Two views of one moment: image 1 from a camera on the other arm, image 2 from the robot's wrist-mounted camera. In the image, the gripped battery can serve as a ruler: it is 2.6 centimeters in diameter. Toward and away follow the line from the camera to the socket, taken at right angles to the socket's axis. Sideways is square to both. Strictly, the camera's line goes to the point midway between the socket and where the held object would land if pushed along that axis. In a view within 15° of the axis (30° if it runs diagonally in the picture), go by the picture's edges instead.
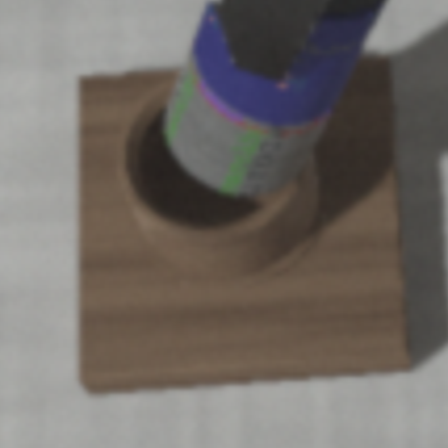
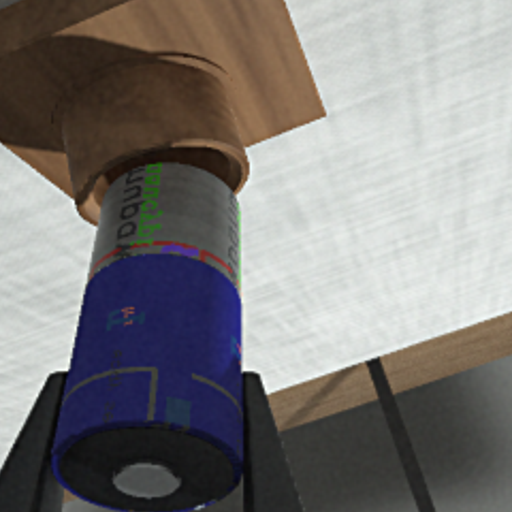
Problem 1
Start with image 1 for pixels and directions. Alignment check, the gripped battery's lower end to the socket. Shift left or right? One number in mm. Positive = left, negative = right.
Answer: 5
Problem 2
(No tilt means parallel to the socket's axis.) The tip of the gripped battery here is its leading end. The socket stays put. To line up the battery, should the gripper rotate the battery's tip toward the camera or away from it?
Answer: Rotate the tip 1.6° away from the camera.
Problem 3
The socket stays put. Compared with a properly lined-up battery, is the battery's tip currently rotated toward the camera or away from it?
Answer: The tip is rotated 1.6° toward the camera.
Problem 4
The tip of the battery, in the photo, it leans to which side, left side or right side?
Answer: left
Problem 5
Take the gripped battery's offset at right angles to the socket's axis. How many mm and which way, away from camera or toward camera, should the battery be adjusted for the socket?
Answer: 3 mm away from the camera.
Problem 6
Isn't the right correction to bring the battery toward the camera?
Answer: No
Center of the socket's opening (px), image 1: (212, 151)
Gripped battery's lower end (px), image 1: (236, 135)
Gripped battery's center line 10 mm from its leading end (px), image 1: (251, 103)
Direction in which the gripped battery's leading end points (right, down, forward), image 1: [-0.39, 0.44, 0.81]
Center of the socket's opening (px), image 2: (165, 191)
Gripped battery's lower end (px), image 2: (171, 214)
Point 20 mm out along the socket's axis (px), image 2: (187, 282)
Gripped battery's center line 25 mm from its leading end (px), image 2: (161, 323)
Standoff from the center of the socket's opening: 8 mm
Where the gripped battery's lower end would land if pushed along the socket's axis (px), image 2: (161, 176)
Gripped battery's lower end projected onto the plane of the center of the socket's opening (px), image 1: (243, 157)
